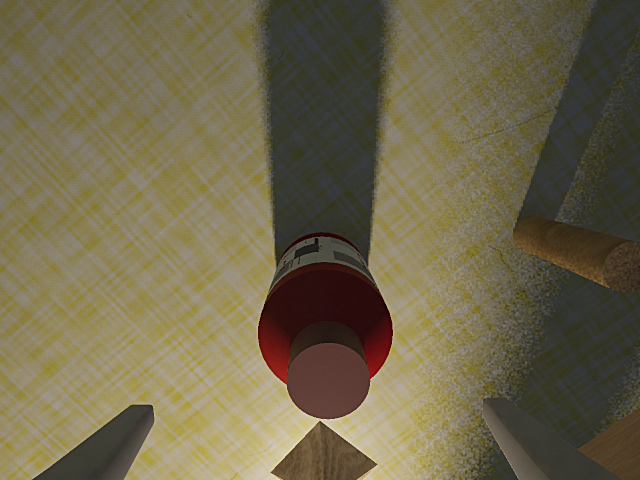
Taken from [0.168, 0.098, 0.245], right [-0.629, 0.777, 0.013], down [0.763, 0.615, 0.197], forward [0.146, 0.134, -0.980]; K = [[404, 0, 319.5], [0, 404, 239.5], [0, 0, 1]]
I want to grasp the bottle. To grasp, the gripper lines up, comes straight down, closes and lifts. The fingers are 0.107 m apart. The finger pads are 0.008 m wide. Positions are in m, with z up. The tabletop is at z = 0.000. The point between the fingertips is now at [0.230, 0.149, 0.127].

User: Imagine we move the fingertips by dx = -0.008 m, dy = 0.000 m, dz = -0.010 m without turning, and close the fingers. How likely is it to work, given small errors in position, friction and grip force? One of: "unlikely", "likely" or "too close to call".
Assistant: likely
